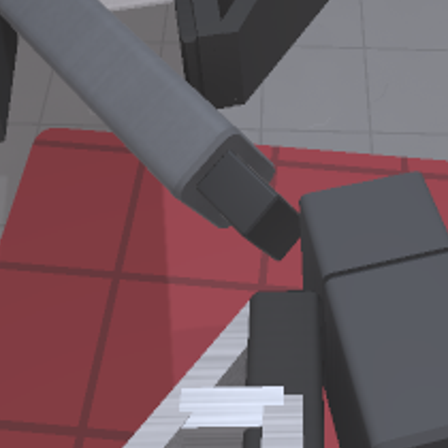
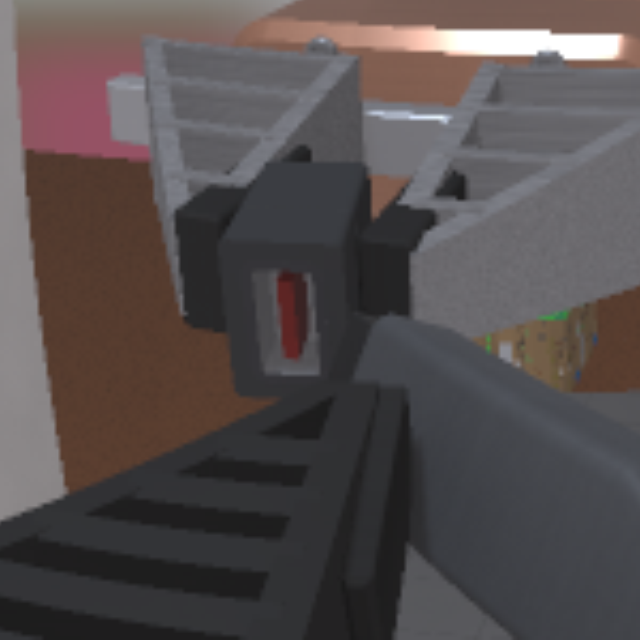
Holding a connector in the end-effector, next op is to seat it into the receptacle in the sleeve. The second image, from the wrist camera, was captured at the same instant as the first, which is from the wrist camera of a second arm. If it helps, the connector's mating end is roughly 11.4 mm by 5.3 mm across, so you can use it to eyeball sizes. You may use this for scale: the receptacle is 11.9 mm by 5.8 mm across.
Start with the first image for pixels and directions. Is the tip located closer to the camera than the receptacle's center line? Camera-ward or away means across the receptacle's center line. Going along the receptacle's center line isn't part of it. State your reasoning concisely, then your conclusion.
The first image: tip at (279, 231), receptacle at (361, 246)
The second image: tip at (355, 370), receptacle at (286, 324)
Let g be the gap along the axis, d the offset away from the first image's camera, and s the offset to the right in the first image
s ≈ -7.5 mm
In the first image it looks 4.1 mm out along the axis: 0.81 g - 0.59 d - 0.03 s = 4.1
In the second image it looks 1.9 mm out along the axis: 0.5 g + 0.85 d + 0.18 s = 1.9
Solving: g = 5.3 mm, d = 0.7 mm
=> No
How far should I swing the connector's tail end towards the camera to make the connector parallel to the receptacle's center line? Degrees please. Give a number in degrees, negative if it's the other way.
-13
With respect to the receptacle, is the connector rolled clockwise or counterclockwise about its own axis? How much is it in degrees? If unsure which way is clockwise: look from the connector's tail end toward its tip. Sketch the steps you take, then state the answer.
Across its tip, its midline runs from (262, 251) to (296, 210)
Matched to the receptacle, that would run from (260, 246) to (298, 215)
So it's rolled about 26° clockwise
=> Clockwise, 26 degrees
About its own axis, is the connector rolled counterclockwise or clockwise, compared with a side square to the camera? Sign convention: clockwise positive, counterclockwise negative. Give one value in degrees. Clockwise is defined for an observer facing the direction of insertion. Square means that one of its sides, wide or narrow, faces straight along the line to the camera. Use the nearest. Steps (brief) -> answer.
Across its tip, its midline runs from (262, 251) to (296, 210)
Square to the camera, that would run from (262, 251) to (296, 211)
So it's rolled about 2° clockwise
=> +2
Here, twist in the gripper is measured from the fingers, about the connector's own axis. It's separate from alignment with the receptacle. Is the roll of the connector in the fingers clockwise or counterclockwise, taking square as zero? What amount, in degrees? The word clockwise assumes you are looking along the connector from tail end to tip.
Clockwise, 24 degrees
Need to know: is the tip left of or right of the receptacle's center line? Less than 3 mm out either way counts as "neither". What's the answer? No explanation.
Left
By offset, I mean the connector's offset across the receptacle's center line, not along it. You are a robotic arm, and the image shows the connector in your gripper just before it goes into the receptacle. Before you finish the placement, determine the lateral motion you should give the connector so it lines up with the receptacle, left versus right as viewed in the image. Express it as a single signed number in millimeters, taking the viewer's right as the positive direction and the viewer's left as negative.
+7.5 mm
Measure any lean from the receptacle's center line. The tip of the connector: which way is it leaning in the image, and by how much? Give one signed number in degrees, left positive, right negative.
-28°
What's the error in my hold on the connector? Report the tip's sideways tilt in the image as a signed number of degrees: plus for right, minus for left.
28°
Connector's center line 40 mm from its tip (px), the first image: (67, 23)
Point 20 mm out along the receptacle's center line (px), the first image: (313, 106)
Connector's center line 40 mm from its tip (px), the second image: (603, 551)
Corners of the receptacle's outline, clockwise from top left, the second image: (251, 269), (311, 272), (320, 376), (262, 373)
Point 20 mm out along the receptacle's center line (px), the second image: (246, 429)
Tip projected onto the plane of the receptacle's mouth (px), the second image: (361, 344)
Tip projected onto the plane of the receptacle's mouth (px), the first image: (290, 274)
